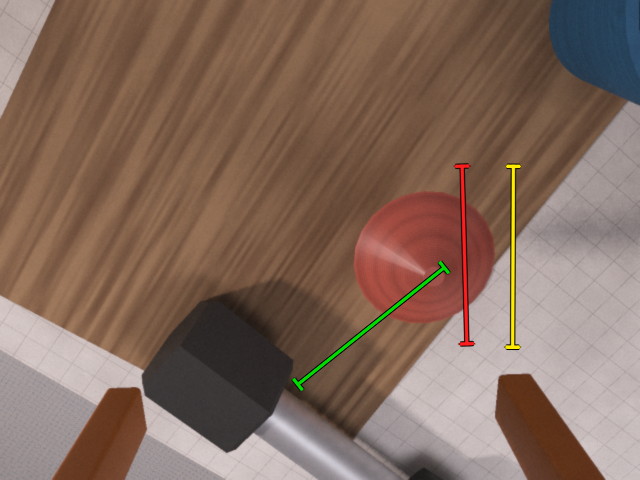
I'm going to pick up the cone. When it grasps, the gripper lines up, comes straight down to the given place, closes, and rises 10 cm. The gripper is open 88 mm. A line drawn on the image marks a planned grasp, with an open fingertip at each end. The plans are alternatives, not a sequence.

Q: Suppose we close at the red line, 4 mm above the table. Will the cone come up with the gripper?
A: No.

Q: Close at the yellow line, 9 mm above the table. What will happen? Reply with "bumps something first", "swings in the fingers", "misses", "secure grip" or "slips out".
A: misses
